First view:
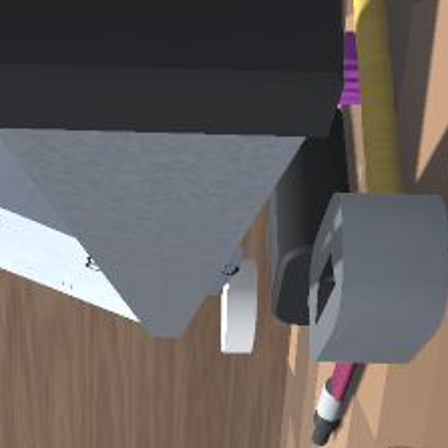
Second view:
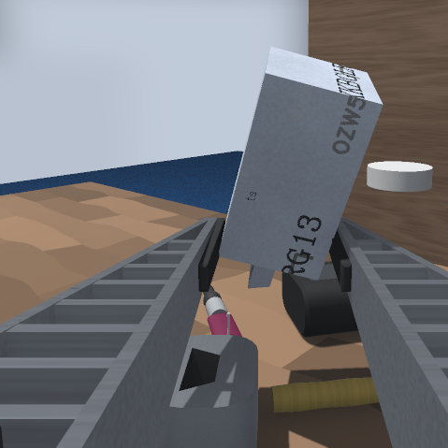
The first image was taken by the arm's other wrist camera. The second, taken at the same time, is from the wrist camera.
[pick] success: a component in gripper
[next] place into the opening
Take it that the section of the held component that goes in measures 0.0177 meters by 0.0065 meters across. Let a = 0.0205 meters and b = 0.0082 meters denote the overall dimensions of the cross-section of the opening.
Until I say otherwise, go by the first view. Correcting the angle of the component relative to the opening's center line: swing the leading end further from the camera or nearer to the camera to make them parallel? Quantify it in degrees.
nearer, 9°

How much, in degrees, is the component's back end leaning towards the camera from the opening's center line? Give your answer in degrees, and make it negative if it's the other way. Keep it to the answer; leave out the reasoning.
9

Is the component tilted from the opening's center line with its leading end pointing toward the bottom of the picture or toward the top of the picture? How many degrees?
down, 20°

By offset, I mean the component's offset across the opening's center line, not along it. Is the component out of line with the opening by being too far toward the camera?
No

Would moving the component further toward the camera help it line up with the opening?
Yes
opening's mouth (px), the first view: x=324, y=286
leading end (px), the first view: x=231, y=270
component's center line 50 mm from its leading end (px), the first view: x=17, y=181
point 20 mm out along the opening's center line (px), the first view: x=219, y=283
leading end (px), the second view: x=260, y=273
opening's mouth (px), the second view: x=201, y=367
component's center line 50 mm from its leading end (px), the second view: x=306, y=123
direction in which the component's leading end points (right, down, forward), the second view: [-0.25, 0.87, 0.42]
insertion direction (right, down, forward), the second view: [0.00, 0.99, 0.16]
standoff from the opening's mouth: 16.0 mm
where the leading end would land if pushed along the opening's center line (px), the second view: x=260, y=322
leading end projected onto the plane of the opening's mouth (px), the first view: x=302, y=272

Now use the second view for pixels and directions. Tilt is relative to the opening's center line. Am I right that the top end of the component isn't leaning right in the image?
No
